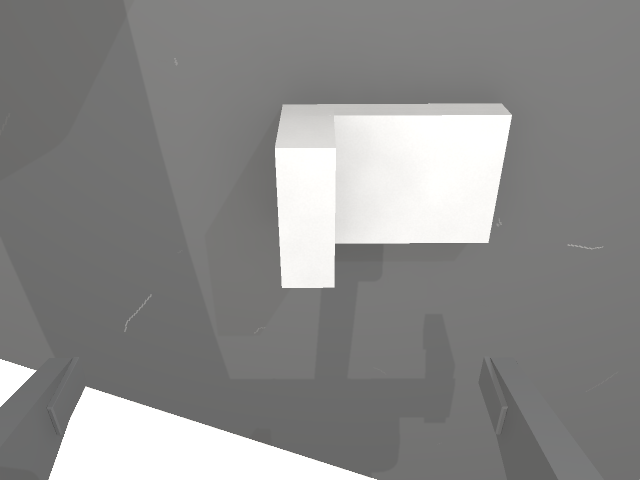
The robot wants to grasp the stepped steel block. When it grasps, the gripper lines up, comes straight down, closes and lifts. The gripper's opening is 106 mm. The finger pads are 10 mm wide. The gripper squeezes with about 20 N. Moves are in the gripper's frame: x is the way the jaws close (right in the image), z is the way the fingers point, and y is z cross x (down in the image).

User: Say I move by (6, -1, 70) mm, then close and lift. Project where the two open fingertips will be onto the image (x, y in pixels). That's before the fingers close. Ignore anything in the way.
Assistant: (168, 233) and (451, 232)

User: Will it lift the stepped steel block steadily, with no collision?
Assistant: Yes.
